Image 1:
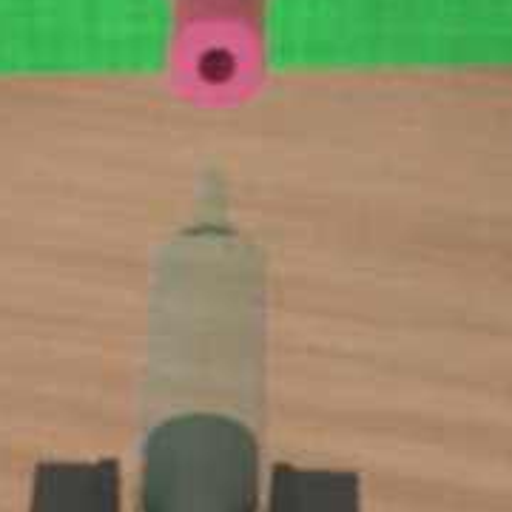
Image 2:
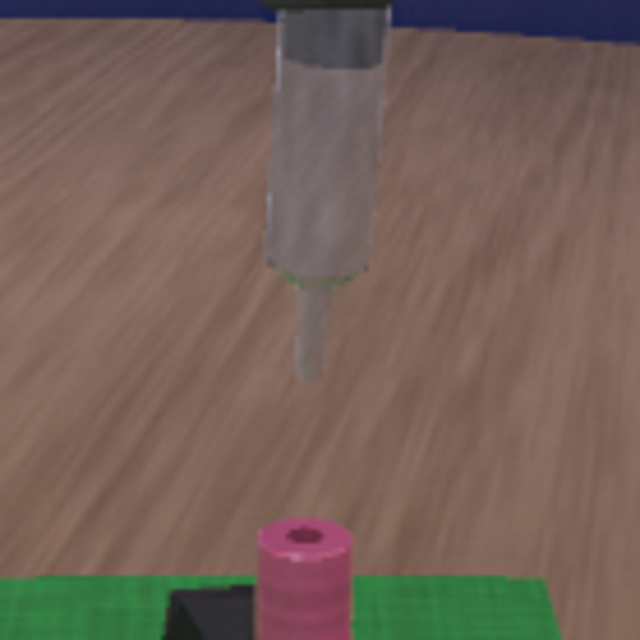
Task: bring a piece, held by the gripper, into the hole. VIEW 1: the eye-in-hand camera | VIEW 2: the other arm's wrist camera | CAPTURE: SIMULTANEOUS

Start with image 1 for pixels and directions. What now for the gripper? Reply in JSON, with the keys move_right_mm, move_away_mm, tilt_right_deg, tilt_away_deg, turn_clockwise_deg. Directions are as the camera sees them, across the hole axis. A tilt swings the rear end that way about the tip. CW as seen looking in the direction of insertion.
{"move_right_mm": 0.0, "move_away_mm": -0.2, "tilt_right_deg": 0, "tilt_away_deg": -3, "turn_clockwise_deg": 0}
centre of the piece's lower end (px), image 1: [212, 177]
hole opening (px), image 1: [216, 66]
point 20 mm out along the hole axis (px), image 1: [212, 179]
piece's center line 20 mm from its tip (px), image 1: [206, 320]
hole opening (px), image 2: [304, 535]
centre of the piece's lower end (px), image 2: [308, 376]
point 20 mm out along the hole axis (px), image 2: [306, 371]
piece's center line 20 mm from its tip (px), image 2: [321, 202]
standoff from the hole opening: 19.4 mm
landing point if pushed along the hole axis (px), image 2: [306, 535]
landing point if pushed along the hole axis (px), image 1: [216, 68]
